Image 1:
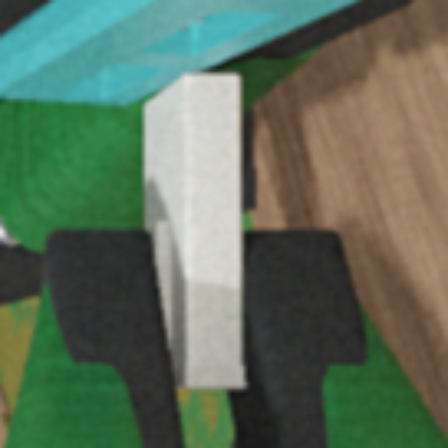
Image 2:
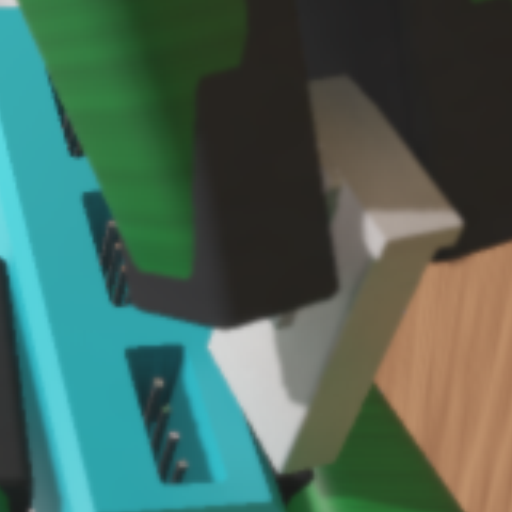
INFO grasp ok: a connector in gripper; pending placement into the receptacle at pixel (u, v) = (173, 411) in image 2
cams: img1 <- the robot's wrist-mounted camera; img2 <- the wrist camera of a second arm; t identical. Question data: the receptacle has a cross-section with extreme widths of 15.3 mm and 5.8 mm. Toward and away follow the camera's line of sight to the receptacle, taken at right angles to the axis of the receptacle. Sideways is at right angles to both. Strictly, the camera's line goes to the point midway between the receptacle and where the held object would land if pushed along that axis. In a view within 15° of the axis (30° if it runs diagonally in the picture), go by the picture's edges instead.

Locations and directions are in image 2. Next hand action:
Roll the connector 10° clockwise, as seen from its tail end. Move the connector 7.5 mm left and 4.3 mm towards the camera. Then slide it straight in.
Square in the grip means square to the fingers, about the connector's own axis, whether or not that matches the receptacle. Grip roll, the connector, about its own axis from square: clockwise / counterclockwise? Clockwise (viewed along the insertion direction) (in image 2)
Clockwise
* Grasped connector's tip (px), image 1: (190, 88)
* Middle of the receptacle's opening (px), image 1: (109, 82)
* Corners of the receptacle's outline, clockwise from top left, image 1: (53, 95), (114, 63), (171, 67), (105, 99)
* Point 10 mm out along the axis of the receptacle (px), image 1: (110, 183)
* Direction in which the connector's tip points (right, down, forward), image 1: [0.00, -1.00, 0.04]
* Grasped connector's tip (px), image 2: (269, 403)
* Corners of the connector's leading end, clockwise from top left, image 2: (205, 346), (261, 334), (337, 463), (278, 477)
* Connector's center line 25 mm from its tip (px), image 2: (349, 201)
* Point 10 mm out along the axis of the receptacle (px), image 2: (196, 339)
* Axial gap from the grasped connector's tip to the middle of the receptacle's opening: 0.1 mm
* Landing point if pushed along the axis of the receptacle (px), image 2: (269, 404)
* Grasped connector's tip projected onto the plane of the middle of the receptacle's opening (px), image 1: (190, 87)
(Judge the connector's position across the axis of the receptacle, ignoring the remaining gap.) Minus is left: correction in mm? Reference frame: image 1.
-7.8 mm
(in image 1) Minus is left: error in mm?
7.8 mm
